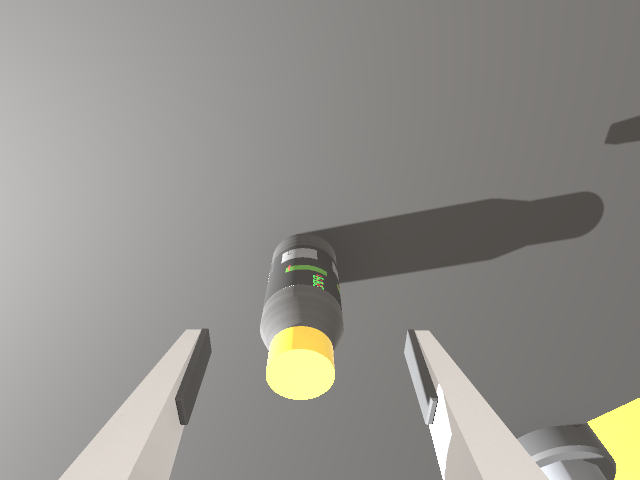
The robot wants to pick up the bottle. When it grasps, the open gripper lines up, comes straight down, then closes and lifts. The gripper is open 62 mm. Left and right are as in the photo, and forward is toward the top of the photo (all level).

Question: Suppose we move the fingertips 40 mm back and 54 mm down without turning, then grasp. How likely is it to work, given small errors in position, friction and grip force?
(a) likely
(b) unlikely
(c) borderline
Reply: a
